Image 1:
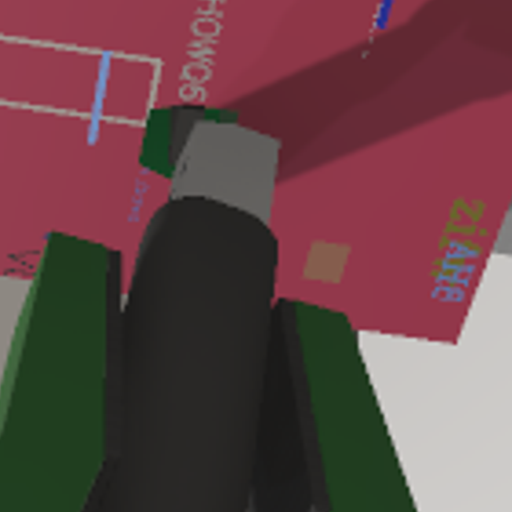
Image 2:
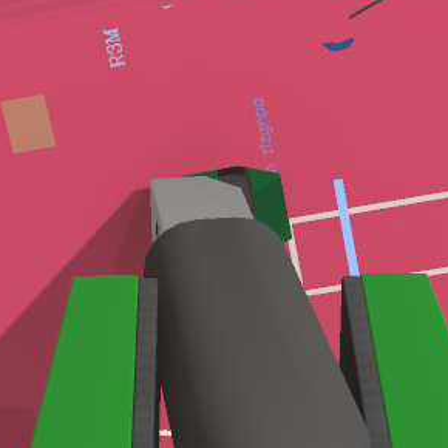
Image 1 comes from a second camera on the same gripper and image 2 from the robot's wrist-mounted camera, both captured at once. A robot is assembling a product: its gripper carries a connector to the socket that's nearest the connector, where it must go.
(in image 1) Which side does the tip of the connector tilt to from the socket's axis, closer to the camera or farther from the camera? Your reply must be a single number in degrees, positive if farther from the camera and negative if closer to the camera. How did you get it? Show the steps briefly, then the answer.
If it were straight, the connector would be seen about 36° from end-on
It's seen about 39° from end-on
Its tail end leans 39 - 36 = 3° farther from the camera, so its tip points closer to the camera
Final answer: -3

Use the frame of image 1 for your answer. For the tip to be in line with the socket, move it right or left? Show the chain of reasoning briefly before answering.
Tip at [224, 157], socket at [186, 143]
Gap along the axis ≈ 0.7 mm
Pushed straight in, it lands at [224, 152]
Its miss has a component of 37.8 px right
Scale that way ≈ 11.3 px/mm
Offset = 37.8 / 11.3 = 3.3 mm
Final answer: left

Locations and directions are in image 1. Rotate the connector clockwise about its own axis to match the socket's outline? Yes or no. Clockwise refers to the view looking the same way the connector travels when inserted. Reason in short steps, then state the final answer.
Across its tip, its midline runs from [186, 142] to [263, 171]
Matched to the socket, that would run from [184, 148] to [265, 166]
So it's rolled about 10° clockwise
Final answer: no

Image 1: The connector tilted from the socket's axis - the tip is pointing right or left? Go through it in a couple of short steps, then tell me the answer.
Tip at [224, 157]
30 mm back along its center line: [178, 412]
If it were straight, that would be at [232, 404]
The difference has a component of 53.8 px left
At about 14.13 px/mm, that's 53.8 / 14.13 = 3.8 mm
Its tail end leans asin(3.8 / 30) = 7° that way, so its tip points right
Final answer: right

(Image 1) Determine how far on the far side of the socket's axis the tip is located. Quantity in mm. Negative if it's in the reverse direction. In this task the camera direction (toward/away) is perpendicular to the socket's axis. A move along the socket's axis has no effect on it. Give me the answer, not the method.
+1.0

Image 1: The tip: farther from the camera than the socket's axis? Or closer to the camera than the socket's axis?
farther
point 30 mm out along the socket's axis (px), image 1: [184, 386]
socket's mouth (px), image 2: [238, 214]
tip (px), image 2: [196, 221]
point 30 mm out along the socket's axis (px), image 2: [258, 424]
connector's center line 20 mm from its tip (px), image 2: [231, 330]
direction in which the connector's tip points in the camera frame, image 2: [-0.07, -0.26, 0.96]
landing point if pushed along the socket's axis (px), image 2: [196, 217]

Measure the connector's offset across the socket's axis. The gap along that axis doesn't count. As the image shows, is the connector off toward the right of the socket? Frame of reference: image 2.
No

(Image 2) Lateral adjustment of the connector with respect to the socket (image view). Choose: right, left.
Right

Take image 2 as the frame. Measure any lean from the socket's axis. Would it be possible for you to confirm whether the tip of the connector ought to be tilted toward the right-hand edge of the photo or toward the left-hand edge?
It ought to be tilted toward the right-hand edge.

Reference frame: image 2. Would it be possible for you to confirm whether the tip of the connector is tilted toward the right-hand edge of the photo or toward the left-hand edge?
It is tilted toward the left-hand edge.
